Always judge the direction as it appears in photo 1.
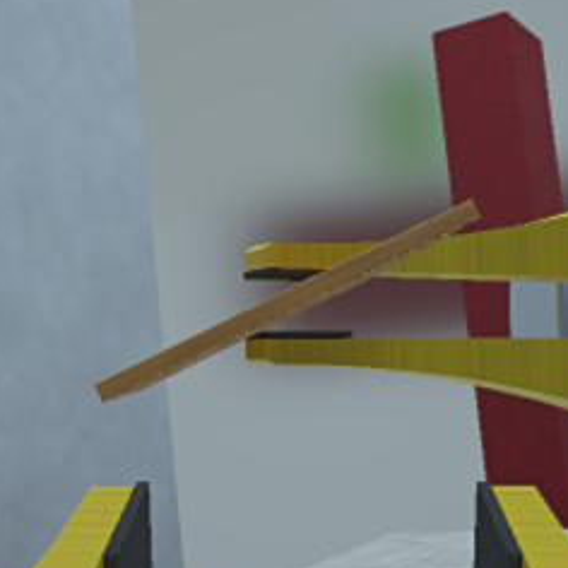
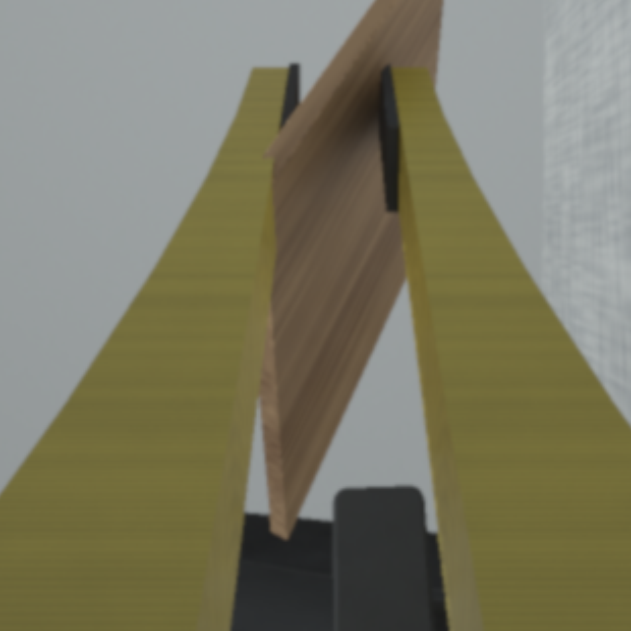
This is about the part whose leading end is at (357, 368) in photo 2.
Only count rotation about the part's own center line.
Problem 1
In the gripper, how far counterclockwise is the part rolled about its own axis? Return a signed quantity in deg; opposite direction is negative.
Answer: 26
